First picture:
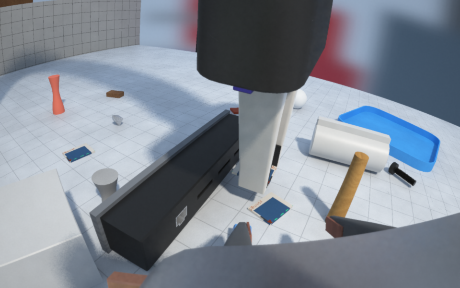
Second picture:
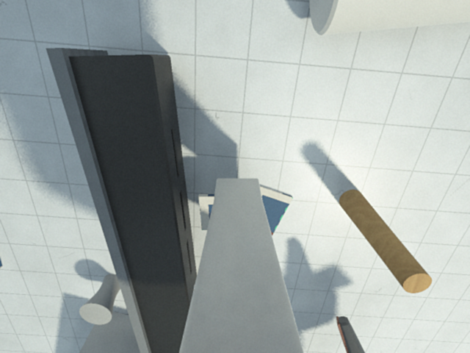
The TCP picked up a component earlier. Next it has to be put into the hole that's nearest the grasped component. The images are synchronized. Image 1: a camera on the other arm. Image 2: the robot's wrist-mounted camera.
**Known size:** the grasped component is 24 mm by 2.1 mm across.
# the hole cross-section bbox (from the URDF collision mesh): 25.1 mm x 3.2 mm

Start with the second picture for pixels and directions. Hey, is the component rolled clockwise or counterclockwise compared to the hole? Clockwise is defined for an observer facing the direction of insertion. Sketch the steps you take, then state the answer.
Across its leading end, its midline runs from [198, 195] to [201, 228]
Matched to the hole, that would run from [199, 194] to [201, 230]
So it's rolled about 7° counterclockwise
Answer: counterclockwise

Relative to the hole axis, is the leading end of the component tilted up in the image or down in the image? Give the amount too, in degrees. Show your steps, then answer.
Leading end at [200, 213]
10 mm back along its center line: [218, 213]
If it were straight, that would be at [218, 212]
The difference has a component of 0.2 px down in the image
At about 1.83 px/mm, that's 0.2 / 1.83 = 0.1 mm
Its rear end leans asin(0.1 / 10) = 1° that way, so its leading end points up in the image
Answer: up, 1°

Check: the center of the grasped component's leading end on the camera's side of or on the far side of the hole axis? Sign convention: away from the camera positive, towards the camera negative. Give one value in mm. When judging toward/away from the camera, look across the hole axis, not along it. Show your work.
The second picture: leading end at [200, 213], hole at [183, 211]
The first picture: leading end at [237, 164], hole at [224, 166]
Let g be the gap along the axis, d the offset away from the second picture's camera, and s the offset downward in the second picture
s ≈ 1.1 mm
In the second picture it looks 9.3 mm out along the axis: 0.97 g + 0.22 d = 9.3
In the first picture it looks -5.3 mm across the axis (down is positive): 1.0 d + 0.04 s = -5.3
Solving: g = 10.8 mm, d = -5.3 mm
Answer: -5.3
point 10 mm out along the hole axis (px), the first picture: [235, 170]
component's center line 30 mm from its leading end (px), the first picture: [270, 175]
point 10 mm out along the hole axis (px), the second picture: [200, 211]
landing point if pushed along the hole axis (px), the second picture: [180, 213]
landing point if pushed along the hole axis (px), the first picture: [226, 160]
